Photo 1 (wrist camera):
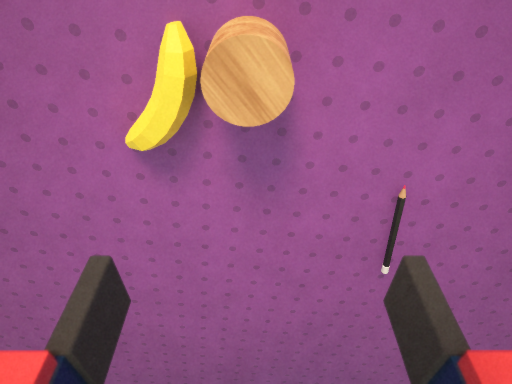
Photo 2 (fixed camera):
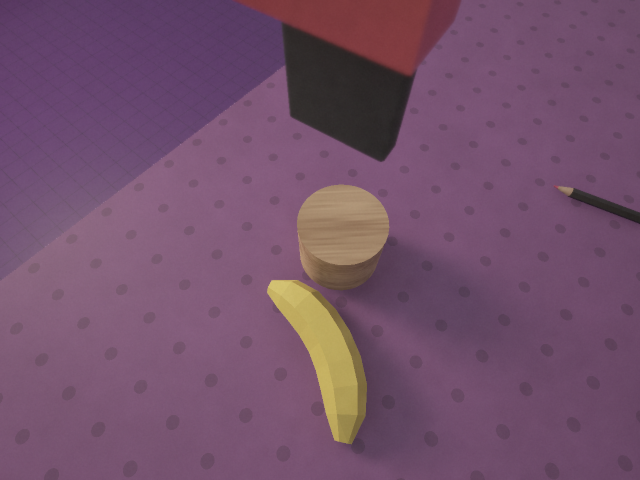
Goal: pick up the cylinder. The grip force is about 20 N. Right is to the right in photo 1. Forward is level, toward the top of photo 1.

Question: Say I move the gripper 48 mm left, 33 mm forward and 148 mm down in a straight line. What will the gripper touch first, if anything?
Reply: The cylinder
